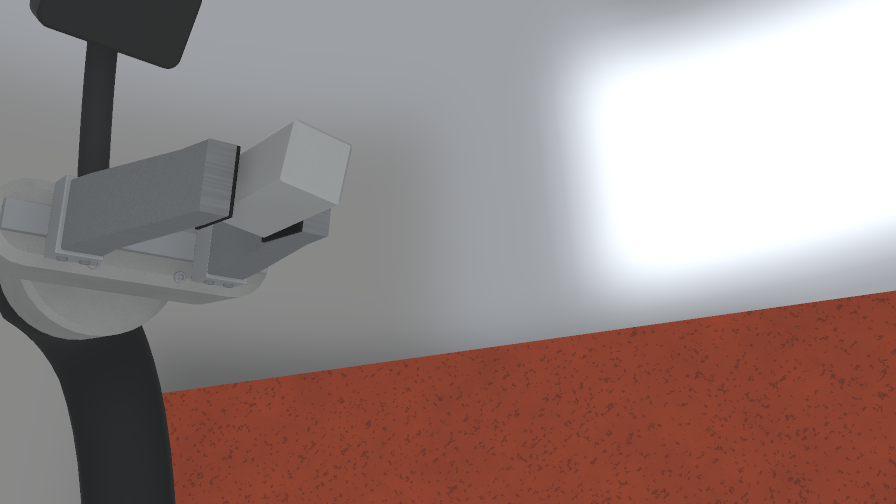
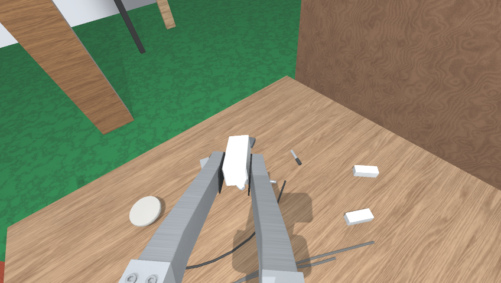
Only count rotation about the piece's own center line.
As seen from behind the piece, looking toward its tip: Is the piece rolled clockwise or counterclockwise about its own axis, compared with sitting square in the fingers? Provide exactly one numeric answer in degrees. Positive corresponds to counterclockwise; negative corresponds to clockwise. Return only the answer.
+9.6
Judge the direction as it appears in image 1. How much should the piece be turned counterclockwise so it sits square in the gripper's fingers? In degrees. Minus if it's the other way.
+9.6
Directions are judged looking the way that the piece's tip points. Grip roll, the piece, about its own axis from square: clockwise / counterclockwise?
Counterclockwise
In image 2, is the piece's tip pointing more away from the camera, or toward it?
Away
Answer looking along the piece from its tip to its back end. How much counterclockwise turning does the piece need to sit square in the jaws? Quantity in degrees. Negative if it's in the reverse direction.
+9.6
